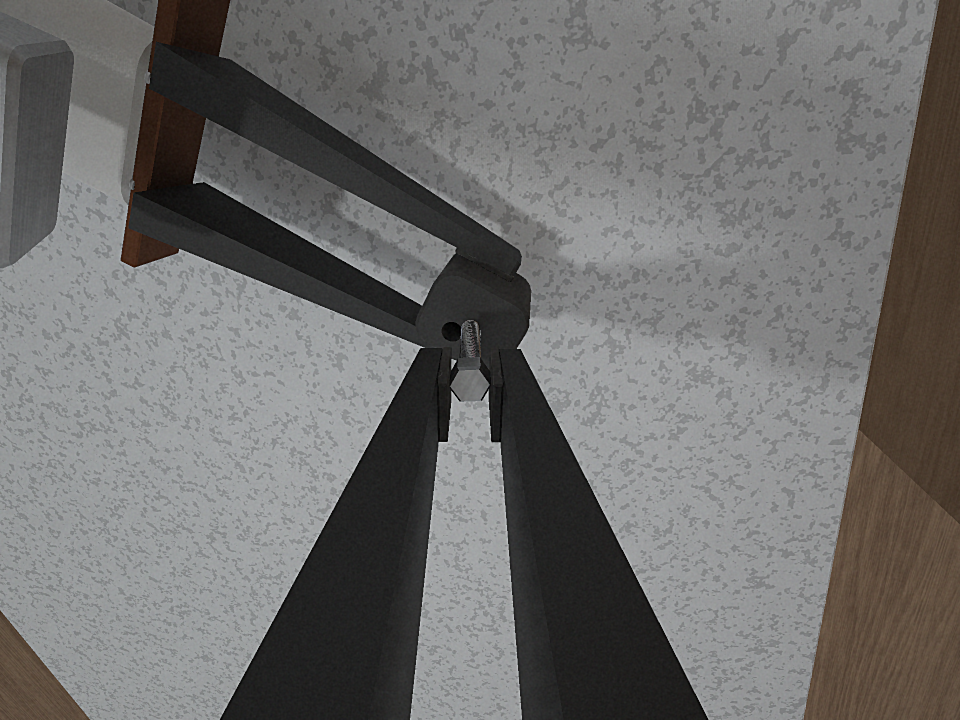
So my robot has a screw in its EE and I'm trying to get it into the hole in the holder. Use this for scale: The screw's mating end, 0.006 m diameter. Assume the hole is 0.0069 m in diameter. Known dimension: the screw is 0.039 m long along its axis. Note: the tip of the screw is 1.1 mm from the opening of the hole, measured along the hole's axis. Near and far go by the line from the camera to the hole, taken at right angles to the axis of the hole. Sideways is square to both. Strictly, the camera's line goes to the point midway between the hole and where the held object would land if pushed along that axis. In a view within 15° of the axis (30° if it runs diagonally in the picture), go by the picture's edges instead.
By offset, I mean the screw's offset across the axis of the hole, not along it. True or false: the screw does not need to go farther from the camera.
False
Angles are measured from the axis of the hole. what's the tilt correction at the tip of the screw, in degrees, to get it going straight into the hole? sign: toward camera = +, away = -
+4°
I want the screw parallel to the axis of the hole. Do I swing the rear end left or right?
Left
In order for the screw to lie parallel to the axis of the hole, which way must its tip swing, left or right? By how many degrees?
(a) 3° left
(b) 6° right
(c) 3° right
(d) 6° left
b
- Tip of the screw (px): (470, 328)
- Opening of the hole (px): (452, 331)
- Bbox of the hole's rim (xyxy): [441, 321, 462, 341]
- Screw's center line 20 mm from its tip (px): (470, 353)
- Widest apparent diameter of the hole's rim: 21 px
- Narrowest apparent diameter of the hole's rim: 19 px
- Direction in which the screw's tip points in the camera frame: [-0.01, -0.40, 0.92]
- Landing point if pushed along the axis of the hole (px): (471, 327)
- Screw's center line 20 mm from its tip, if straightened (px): (460, 355)
